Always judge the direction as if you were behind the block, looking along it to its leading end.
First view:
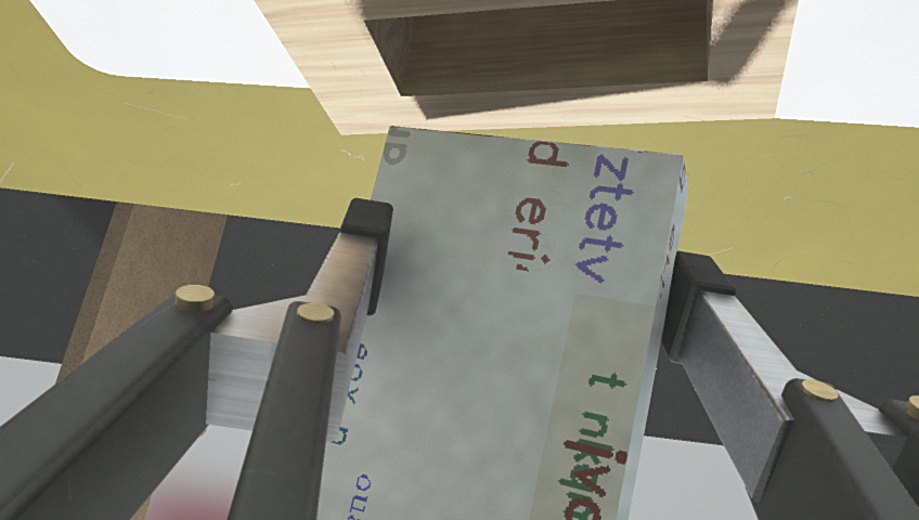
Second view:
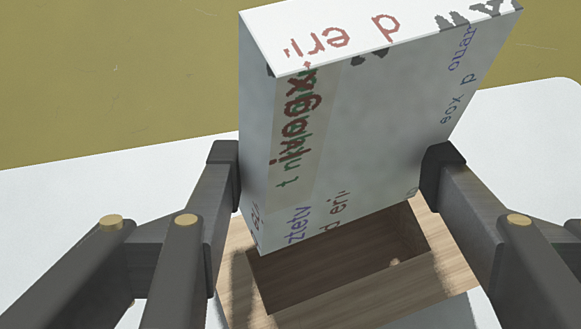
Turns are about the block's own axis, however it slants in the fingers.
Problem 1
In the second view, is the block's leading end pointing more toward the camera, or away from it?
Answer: away
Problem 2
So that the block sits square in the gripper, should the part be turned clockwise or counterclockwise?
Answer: clockwise
